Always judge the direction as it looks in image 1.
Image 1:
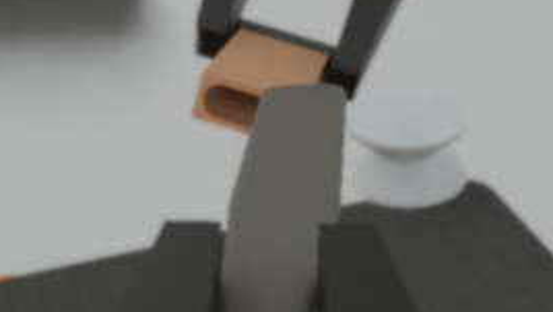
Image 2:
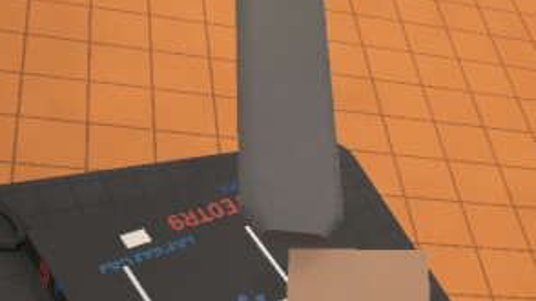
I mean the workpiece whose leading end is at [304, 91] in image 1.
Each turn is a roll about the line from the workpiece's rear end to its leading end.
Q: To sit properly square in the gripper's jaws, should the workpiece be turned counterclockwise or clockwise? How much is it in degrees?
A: Clockwise, 4°
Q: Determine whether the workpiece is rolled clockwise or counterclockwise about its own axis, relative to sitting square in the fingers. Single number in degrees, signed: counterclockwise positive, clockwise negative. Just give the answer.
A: 4
